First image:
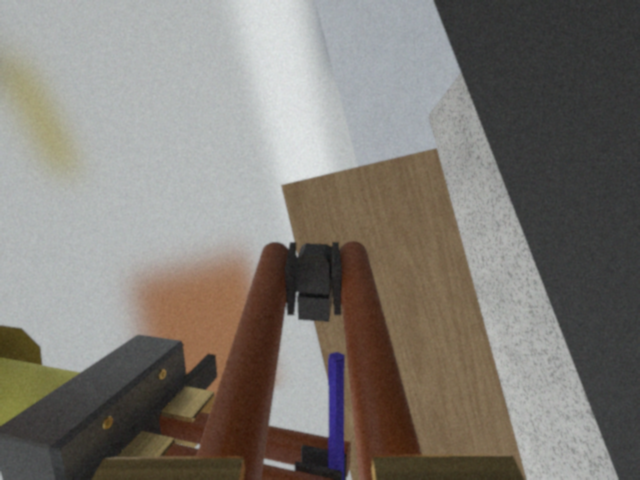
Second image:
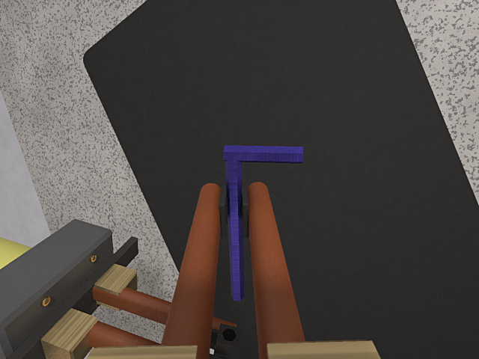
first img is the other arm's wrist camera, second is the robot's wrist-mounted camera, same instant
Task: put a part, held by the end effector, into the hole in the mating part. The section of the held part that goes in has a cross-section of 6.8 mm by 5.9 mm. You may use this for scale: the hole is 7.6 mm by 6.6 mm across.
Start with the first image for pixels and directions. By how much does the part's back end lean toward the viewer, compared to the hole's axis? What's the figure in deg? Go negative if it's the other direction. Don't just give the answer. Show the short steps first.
Leading end at (336, 356)
50 mm back along its center line: (336, 466)
If it were straight, that would be at (335, 444)
The difference has a component of 24.0 px toward the viewer
At about 2.34 px/mm, that's 24.0 / 2.34 = 10.3 mm
Its back end leans asin(10.3 / 50) = 12° that way, so its leading end points away from the viewer
Final answer: 12

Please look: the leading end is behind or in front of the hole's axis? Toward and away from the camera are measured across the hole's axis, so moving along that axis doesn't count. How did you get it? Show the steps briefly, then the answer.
The first image: leading end at (336, 356), hole at (315, 310)
The second image: leading end at (237, 296), hole at (229, 334)
Let g be the gap along the axis, d the offset away from the first image's camera, and s the offset to the right in the first image
s ≈ 7.3 mm
In the first image it looks 16.6 mm out along the axis: 0.8 g - 0.6 d + 0.02 s = 16.6
In the second image it looks -0.6 mm across the axis (right is positive): 1.0 d + 0.03 s = -0.6
Solving: g = 20.0 mm, d = -0.8 mm
Final answer: In front

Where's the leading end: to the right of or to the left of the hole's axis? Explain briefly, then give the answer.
Leading end at (336, 356), hole at (315, 310)
Gap along the axis ≈ 20.0 mm
Pushed straight in, it lands at (337, 311)
Its miss has a component of 21.1 px to the right
Scale that way ≈ 2.9 px/mm
Offset = 21.1 / 2.9 = 7.3 mm
Final answer: Right
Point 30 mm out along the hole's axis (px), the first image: (317, 374)
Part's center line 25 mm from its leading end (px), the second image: (236, 257)
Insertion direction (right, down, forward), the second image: [-0.18, 0.88, 0.44]
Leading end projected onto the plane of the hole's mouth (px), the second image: (231, 322)
